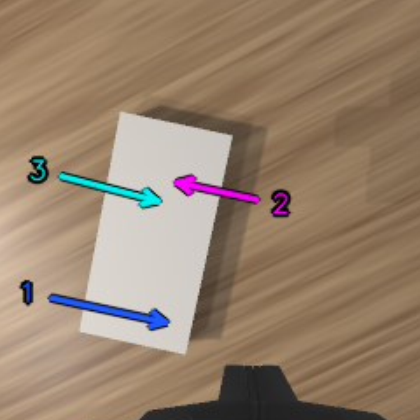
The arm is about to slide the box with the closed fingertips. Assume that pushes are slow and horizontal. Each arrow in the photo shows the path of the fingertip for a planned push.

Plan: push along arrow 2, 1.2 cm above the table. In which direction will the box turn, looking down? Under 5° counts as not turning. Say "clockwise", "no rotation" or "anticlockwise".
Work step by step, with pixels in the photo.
The push goes from [256, 199] to [177, 182].
In the photo, it goes mostly left.
The center of mass is at [156, 234].
The push's line passes above the center of mass.
Pushing left, above the center of mass, turns it counterclockwise.
Answer: anticlockwise
